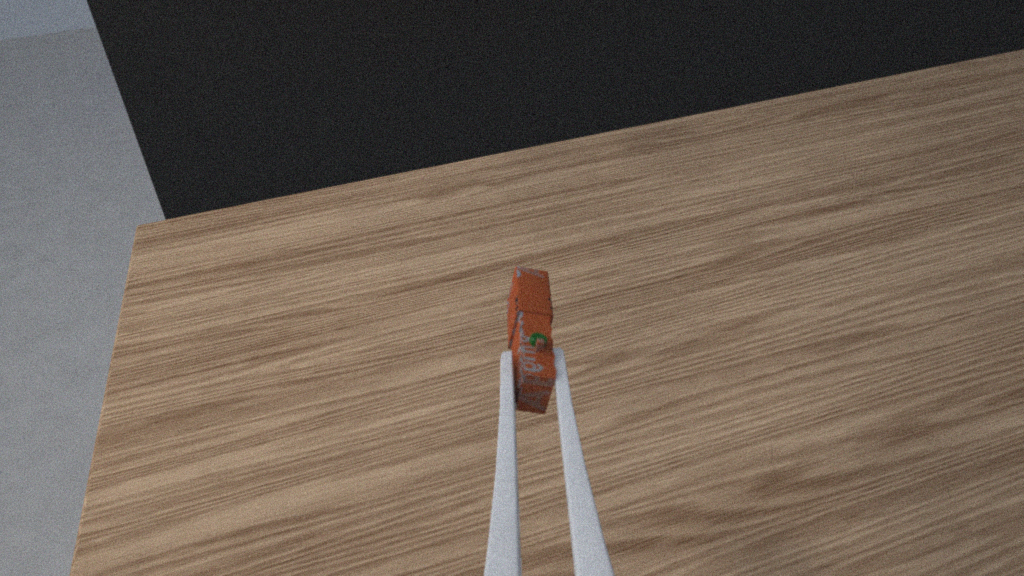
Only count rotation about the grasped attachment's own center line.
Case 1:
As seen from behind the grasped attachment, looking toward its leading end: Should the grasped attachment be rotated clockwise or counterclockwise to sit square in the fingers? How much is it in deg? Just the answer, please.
16° counterclockwise
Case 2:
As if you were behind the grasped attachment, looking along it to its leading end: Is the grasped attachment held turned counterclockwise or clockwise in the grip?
Clockwise
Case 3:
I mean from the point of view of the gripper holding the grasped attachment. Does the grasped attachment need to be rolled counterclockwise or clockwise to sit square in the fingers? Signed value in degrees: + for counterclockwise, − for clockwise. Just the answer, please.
+16
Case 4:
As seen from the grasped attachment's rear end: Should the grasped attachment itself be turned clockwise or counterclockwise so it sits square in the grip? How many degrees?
16° counterclockwise
